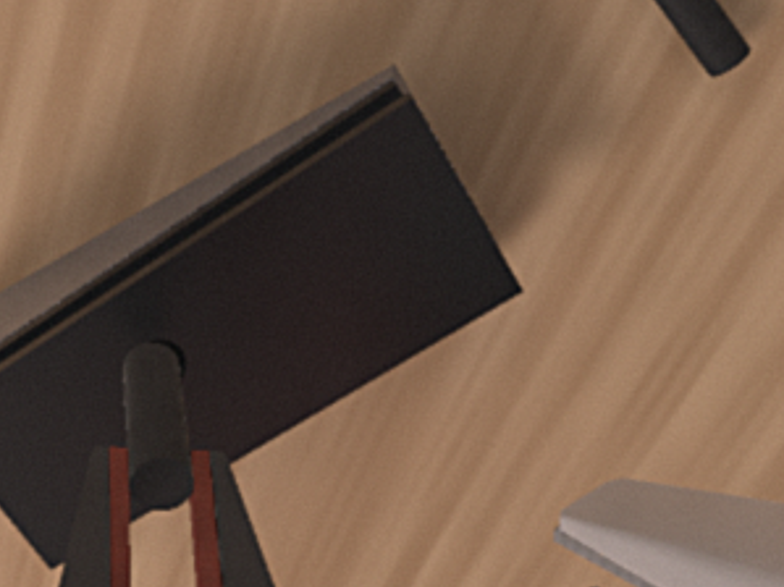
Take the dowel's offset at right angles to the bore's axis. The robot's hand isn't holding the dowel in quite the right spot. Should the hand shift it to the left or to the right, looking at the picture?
It should shift it to the right.

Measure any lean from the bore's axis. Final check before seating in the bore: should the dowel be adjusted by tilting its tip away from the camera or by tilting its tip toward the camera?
It should be adjusted by tilting its tip 6° away from the camera.

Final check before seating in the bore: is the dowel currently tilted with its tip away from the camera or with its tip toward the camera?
It is tilted with its tip 6° toward the camera.

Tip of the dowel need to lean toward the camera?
No

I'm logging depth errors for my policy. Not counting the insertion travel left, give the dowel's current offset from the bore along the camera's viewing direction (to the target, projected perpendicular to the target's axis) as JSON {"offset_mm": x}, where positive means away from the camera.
{"offset_mm": -3.7}

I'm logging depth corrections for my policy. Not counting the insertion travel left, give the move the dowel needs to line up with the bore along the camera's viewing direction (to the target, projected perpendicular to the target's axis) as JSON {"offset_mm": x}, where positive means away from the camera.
{"offset_mm": 3.7}
